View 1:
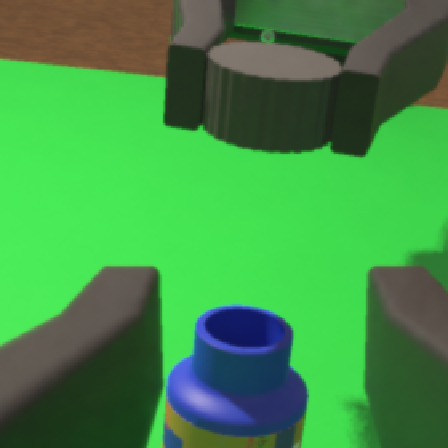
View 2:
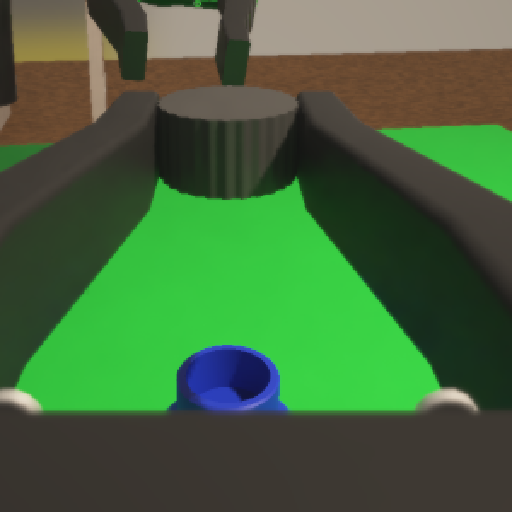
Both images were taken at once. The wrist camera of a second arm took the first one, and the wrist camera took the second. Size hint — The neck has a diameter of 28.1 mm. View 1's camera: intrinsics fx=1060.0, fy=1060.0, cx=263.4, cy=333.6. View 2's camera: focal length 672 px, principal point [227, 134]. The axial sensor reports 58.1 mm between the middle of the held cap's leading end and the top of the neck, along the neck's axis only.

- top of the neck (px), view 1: [244, 327]
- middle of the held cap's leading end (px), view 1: [266, 130]
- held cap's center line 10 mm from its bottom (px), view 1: [271, 92]
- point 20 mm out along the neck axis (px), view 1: [252, 264]
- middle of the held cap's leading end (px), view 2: [228, 173]
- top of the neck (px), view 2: [228, 374]
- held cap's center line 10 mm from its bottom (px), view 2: [228, 134]
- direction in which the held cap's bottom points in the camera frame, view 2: [0.00, 0.96, 0.30]
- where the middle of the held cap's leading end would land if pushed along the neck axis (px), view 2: [228, 374]
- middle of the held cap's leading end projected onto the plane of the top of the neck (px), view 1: [244, 327]

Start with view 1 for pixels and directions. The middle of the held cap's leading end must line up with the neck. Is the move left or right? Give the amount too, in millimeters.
0.1 mm right
